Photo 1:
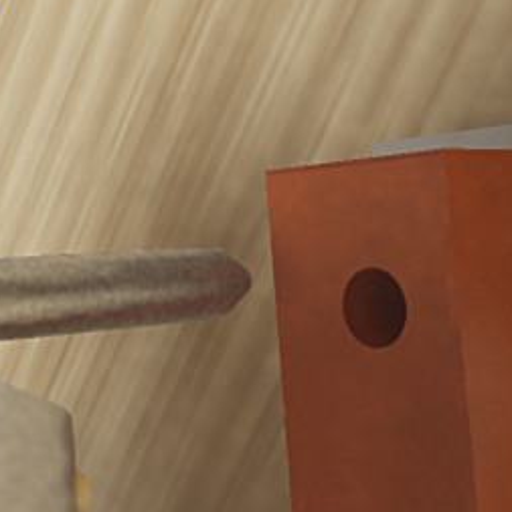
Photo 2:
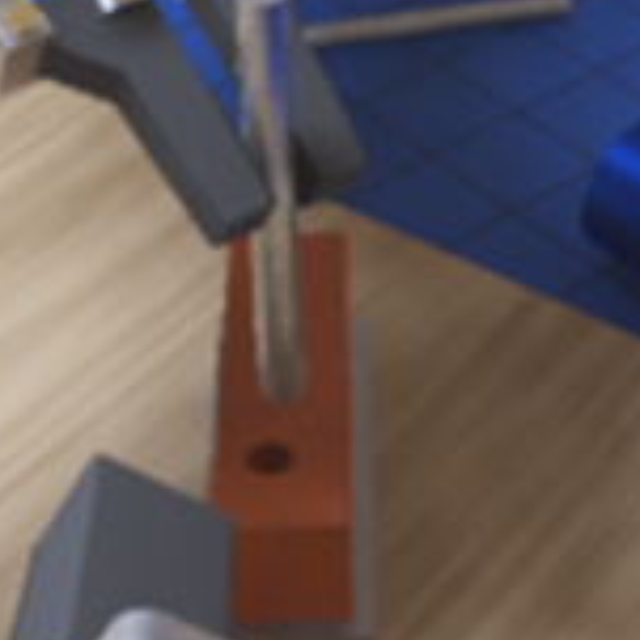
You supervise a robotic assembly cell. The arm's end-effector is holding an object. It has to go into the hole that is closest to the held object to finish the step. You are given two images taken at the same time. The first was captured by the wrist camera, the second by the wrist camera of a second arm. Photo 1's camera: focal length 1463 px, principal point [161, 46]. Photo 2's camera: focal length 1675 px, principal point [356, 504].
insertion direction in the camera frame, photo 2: [0.01, 0.69, 0.73]
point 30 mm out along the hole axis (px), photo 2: [261, 322]
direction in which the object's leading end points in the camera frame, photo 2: [0.01, 0.69, 0.73]
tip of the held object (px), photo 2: [283, 403]
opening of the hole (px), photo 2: [269, 458]
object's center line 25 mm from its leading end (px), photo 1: [37, 296]
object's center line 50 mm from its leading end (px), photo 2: [269, 141]
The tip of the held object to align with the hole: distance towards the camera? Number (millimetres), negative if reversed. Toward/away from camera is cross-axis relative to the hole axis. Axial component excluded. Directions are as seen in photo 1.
2.8
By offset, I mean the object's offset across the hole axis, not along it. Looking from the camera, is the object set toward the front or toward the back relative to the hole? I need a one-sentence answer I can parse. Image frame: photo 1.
It is set toward the back.
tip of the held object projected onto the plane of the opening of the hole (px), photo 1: [348, 272]
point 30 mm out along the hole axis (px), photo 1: [160, 330]
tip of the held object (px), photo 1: [241, 280]
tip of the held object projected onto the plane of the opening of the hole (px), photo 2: [286, 473]
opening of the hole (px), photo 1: [374, 307]
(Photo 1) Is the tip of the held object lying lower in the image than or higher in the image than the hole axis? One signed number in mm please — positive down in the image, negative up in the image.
-3.8
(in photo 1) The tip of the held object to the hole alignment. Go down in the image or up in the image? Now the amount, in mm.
down, 3.8 mm
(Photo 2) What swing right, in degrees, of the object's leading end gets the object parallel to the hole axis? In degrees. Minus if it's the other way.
0
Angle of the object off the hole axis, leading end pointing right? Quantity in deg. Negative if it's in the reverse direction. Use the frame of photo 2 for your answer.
0
